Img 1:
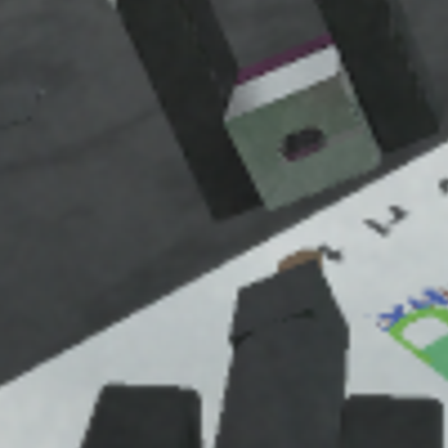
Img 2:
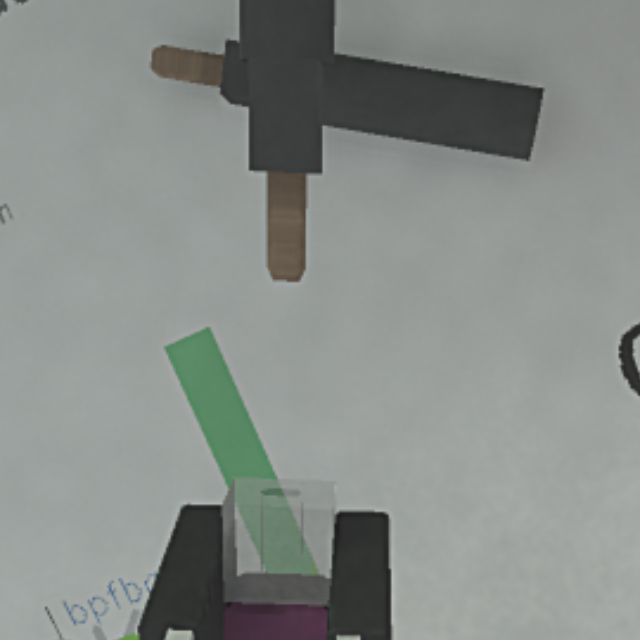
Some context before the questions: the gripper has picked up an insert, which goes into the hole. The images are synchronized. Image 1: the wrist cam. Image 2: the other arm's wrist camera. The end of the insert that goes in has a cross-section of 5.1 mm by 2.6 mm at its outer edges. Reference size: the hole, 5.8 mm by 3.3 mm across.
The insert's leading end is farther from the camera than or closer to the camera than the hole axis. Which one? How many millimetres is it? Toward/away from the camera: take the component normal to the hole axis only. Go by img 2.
farther, 3.7 mm
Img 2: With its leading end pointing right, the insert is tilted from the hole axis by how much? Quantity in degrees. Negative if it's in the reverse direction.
0
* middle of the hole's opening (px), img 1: (301, 144)
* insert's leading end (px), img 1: (300, 258)
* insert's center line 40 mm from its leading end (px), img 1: (279, 430)
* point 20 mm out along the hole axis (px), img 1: (291, 200)
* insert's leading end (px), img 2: (286, 280)
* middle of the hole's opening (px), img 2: (281, 492)
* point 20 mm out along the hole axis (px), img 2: (282, 348)
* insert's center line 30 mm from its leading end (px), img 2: (287, 24)
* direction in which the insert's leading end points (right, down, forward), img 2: [-0.04, 0.93, 0.36]
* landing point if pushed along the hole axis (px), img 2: (284, 484)
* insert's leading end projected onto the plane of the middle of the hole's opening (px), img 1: (313, 171)
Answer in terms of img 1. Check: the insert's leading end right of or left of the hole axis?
right
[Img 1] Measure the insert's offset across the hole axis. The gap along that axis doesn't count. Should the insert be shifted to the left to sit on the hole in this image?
Yes
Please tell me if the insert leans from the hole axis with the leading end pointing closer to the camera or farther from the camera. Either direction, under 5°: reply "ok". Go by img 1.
ok
